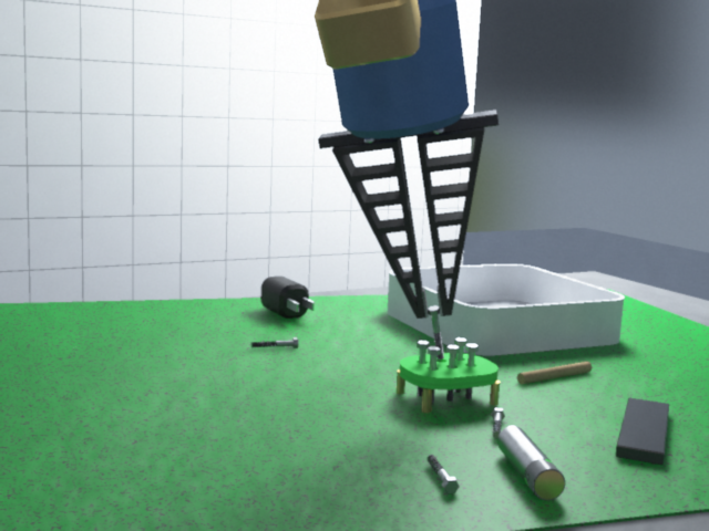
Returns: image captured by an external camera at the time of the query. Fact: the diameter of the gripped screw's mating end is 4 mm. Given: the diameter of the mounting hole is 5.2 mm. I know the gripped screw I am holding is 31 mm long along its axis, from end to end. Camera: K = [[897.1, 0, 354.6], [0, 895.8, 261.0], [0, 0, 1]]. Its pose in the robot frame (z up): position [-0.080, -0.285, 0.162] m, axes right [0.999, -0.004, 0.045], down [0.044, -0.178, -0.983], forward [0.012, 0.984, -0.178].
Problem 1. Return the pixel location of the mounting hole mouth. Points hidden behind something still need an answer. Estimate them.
[441, 360]
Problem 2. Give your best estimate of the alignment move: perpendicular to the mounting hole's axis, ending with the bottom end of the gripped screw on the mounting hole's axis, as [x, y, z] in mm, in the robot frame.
[0.7, 3.9, 0.0]
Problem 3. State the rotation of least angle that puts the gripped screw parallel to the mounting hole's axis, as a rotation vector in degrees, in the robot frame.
[-10, 12, 0]
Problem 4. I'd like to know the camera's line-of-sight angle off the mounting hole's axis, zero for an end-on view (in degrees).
74°
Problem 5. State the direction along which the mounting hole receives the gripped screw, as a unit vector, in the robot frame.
[0.00, 0.00, -1.00]
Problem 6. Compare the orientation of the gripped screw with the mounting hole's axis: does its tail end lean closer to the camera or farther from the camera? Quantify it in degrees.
Closer, 11°
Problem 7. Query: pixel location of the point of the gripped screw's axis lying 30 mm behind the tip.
[433, 309]
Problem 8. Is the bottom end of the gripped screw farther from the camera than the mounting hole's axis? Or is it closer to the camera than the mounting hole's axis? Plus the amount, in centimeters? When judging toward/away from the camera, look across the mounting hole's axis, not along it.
Can't tell exactly from this view: somewhere between 0.70 cm closer and 0.30 cm farther. I'd look again from closer, or from another side.
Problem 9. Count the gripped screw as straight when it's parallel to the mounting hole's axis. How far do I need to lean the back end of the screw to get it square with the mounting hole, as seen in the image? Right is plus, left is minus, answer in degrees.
11°
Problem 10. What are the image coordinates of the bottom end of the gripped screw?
[440, 358]
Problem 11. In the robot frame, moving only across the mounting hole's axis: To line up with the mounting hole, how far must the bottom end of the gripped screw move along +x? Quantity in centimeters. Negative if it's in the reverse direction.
+0.07
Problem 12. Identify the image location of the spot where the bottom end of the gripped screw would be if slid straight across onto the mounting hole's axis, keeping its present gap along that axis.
[441, 356]
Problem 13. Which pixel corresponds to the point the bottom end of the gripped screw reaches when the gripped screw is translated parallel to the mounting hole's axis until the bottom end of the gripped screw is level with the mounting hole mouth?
[440, 362]
